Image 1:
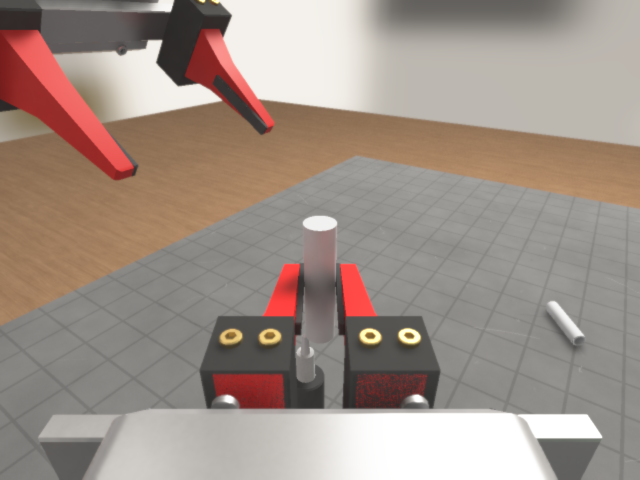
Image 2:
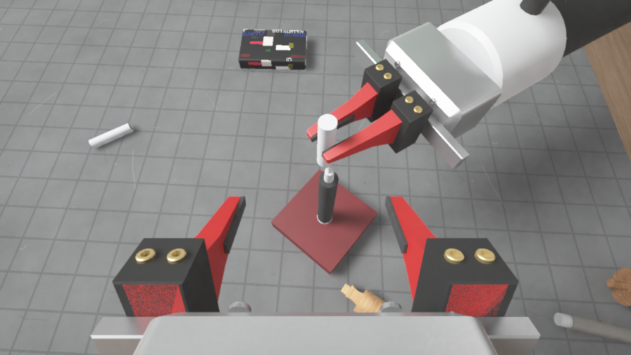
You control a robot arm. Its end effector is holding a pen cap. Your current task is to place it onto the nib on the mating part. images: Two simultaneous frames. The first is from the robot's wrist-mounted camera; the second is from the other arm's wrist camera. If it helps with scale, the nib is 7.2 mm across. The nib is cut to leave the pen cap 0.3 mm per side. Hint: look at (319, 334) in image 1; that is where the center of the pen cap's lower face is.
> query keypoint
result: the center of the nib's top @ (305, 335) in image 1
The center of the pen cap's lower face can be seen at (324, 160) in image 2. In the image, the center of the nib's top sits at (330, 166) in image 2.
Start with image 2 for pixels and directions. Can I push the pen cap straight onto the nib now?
Not yet. Shift the pen cap 3.8 mm right and 3.9 mm to the near side. Then slide it straight on.
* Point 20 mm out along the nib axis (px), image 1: (304, 290)
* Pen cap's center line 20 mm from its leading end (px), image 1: (319, 288)
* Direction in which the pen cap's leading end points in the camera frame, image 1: [0.00, 0.88, 0.48]
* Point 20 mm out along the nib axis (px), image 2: (331, 151)
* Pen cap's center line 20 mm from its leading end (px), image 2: (325, 145)
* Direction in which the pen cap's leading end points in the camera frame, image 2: [-0.01, 0.42, 0.91]
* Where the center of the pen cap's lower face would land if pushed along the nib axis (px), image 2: (324, 160)
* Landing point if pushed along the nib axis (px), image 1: (319, 334)
